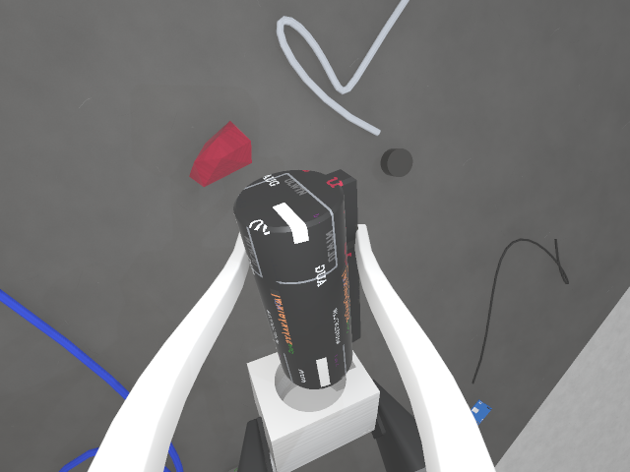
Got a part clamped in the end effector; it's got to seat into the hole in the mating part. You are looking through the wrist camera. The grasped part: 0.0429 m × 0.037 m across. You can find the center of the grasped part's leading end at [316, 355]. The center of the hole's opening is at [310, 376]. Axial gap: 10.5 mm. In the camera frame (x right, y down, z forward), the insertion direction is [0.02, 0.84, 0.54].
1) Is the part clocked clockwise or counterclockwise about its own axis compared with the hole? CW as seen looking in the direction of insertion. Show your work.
Across its tip, its midline runs from [281, 375] to [349, 336]
Matched to the hole, that would run from [280, 372] to [351, 339]
So it's rolled about 6° counterclockwise
Answer: counterclockwise
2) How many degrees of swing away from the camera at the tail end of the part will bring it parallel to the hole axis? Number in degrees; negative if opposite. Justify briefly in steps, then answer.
If it were straight, the part would be seen about 38° from end-on
It's seen about 32° from end-on
Its tail end leans 38 - 32 = 6° toward the camera, so its tip points away from the camera
Answer: 6
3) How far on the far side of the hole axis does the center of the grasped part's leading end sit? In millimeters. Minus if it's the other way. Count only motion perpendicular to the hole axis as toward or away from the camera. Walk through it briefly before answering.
Tip at [316, 355], hole at [310, 376]
Gap along the axis ≈ 10.5 mm
Pushed straight in, it lands at [317, 368]
Its miss has a component of 8.4 px away from the camera
Scale that way ≈ 1.67 px/mm
Offset = 8.4 / 1.67 = 5.0 mm
Answer: 5.0
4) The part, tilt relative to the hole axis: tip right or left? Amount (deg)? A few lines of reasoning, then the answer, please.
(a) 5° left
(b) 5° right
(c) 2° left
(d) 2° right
Tip at [316, 355]
50 mm back along its center line: [305, 290]
If it were straight, that would be at [313, 280]
The difference has a component of 9.3 px left
At about 2.34 px/mm, that's 9.3 / 2.34 = 4.0 mm
Its tail end leans asin(4.0 / 50) = 5° that way, so its tip points right
Answer: b
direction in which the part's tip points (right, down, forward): [0.10, 0.77, 0.63]
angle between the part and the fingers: 87°
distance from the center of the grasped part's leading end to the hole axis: 6.3 mm
